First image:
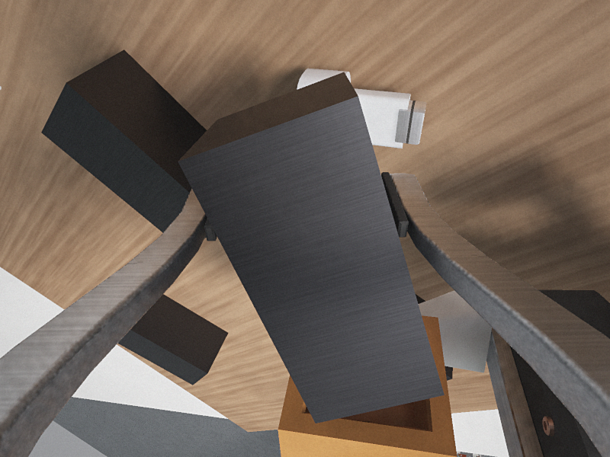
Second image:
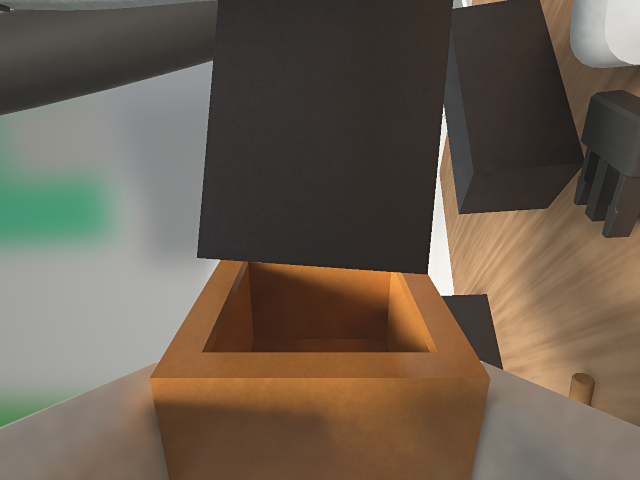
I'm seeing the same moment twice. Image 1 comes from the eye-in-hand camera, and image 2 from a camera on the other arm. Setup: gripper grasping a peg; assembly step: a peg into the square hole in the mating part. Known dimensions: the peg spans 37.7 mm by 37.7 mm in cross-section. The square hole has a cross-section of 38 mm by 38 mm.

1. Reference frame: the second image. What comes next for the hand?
Tilt the peg's rear end 6° to the left and 20° toward the viewer, pivoting on its tip. Turn it 10° clockwise, as seen from its rear end. Move the peg 4 mm to the right. Then push it straight in.
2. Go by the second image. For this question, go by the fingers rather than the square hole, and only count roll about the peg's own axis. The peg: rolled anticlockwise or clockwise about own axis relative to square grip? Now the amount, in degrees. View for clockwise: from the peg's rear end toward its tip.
1° clockwise
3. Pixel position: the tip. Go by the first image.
[369, 359]
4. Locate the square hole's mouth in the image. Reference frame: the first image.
[367, 366]
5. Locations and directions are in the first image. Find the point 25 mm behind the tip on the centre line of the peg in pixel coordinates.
[347, 301]
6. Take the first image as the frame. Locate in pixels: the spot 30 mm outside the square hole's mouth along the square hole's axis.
[374, 306]
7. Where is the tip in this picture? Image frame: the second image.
[302, 257]
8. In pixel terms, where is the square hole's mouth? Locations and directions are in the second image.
[320, 294]
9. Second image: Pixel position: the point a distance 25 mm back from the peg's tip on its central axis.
[312, 137]
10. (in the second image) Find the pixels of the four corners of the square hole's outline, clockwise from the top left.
[247, 259], [392, 259], [430, 349], [209, 349]
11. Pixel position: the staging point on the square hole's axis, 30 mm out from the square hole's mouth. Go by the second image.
[320, 154]
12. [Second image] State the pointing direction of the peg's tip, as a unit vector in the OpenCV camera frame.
[-0.09, 1.00, 0.02]
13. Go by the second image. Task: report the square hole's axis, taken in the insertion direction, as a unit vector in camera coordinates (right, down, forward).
[0.00, 0.94, 0.35]
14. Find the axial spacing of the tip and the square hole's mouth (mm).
9
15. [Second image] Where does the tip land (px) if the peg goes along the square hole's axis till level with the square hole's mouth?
[303, 295]
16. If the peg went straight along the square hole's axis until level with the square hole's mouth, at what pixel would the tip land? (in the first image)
[367, 375]
